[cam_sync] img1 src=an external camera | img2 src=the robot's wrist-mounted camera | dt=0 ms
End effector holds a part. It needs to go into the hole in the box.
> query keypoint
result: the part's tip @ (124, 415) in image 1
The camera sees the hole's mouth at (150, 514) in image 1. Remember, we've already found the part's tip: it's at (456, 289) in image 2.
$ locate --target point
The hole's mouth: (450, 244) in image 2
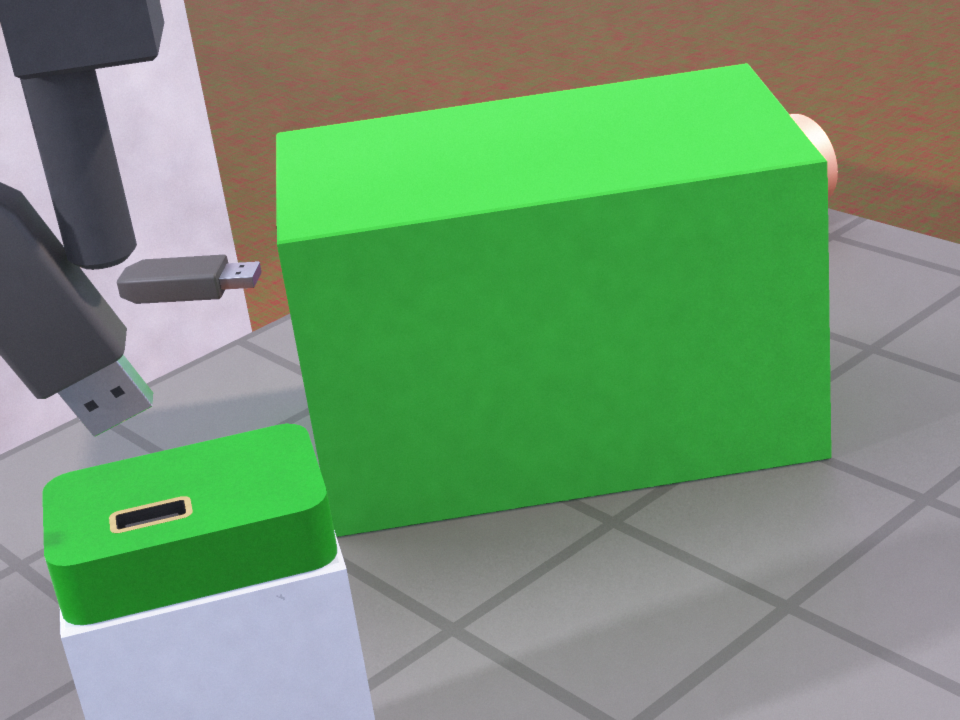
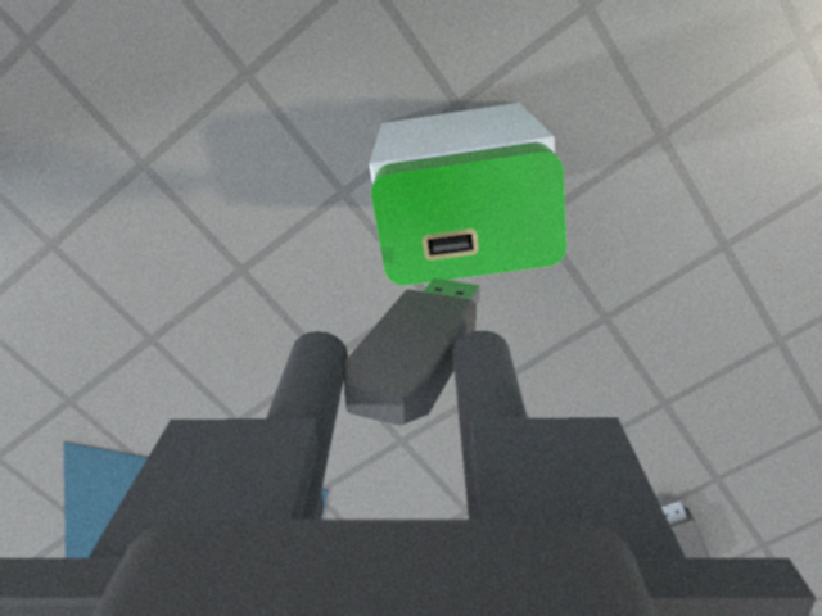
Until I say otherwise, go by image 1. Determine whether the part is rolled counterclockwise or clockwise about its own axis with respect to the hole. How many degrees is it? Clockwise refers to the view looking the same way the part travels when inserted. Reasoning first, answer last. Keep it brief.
Across its tip, its midline runs from (94, 430) to (153, 399)
Matched to the hole, that would run from (94, 433) to (153, 397)
So it's rolled about 8° clockwise
Answer: 8 degrees clockwise
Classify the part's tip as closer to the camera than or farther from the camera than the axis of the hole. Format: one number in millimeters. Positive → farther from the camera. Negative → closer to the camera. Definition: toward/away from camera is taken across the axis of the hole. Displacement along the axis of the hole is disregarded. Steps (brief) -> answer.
Image 1: tip at (124, 415), hole at (150, 514)
Image 2: tip at (456, 289), hole at (450, 244)
Let g be the gap along the axis, d the offset away from image 1's camera, and s the offset to the right in image 1
s ≈ -0.2 mm
In image 1 it looks 17.8 mm out along the axis: 0.85 g + 0.53 d = 17.8
In image 2 it looks 11.0 mm out along the axis: 0.35 g - 0.94 d - 0.05 s = 11.0
Solving: g = 22.9 mm, d = -3.2 mm
Answer: -3.2
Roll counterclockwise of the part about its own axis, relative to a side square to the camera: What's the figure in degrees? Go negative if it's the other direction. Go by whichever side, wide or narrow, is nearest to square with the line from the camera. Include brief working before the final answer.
Across its tip, its midline runs from (94, 430) to (153, 399)
Square to the camera, that would run from (96, 436) to (152, 393)
So it's rolled about 22° clockwise
Answer: -22
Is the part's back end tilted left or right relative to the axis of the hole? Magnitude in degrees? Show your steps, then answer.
Tip at (124, 415)
30 mm back along its center line: (19, 285)
If it were straight, that would be at (84, 259)
The difference has a component of 69.2 px left
At about 6.28 px/mm, that's 69.2 / 6.28 = 11.0 mm
Its back end leans asin(11.0 / 30) = 22° that way, so its tip points right
Answer: 22 degrees left
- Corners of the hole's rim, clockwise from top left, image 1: (115, 515), (184, 499), (186, 514), (116, 530)
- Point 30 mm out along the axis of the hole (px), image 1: (114, 371)
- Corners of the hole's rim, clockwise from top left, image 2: (426, 239), (472, 232), (474, 250), (429, 256)
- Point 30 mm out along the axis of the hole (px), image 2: (456, 289)
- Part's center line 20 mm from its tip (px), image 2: (427, 329)
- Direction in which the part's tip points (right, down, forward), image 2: [0.37, -0.46, 0.80]
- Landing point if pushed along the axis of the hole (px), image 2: (451, 255)
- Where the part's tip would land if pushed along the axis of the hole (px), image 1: (152, 524)
